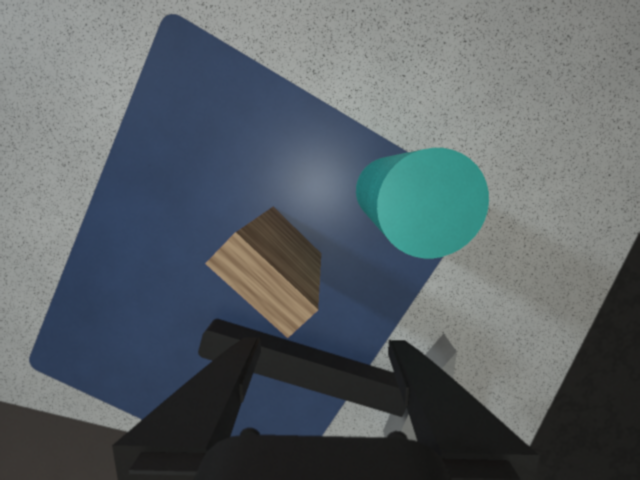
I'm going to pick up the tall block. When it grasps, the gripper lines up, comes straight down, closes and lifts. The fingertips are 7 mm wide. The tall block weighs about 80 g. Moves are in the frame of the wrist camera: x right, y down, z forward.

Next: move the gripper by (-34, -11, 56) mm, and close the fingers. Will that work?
No

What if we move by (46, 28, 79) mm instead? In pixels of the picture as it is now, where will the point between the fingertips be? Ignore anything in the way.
(388, 347)

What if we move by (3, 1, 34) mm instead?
(328, 326)

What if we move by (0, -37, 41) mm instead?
(323, 258)

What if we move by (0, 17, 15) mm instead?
(323, 368)
